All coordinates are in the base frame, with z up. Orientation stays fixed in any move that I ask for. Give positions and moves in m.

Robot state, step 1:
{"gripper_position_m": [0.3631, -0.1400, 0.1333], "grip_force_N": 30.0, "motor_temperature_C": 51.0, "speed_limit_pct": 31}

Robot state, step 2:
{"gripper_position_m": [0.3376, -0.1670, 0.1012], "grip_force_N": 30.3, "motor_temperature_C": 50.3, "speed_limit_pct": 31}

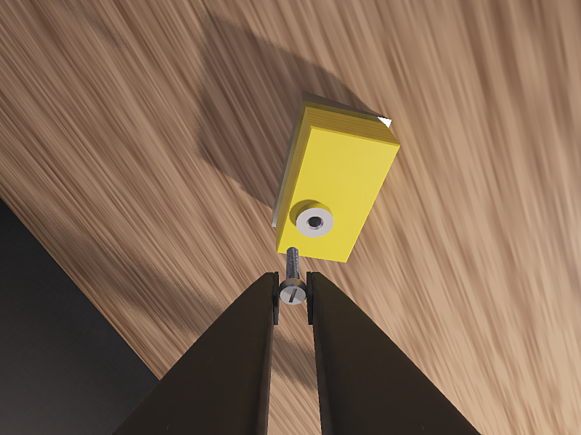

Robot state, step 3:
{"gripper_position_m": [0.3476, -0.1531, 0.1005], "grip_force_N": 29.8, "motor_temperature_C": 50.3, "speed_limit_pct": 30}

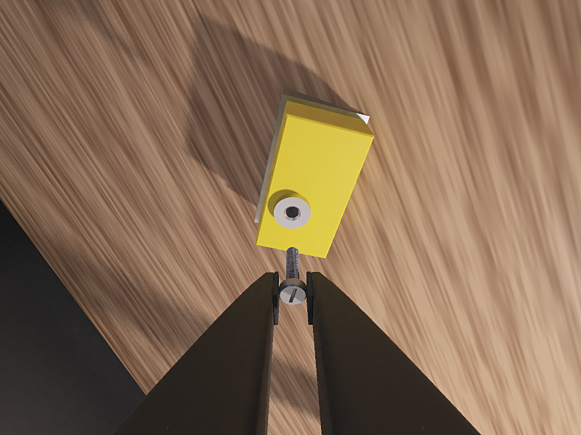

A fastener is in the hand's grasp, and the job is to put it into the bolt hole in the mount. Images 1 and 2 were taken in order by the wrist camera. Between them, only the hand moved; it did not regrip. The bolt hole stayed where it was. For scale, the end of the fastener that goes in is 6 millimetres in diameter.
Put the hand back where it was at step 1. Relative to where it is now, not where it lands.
[0.0155, 0.0131, 0.0328]
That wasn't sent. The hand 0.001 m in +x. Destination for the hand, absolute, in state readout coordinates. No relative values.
[0.3486, -0.1531, 0.1005]
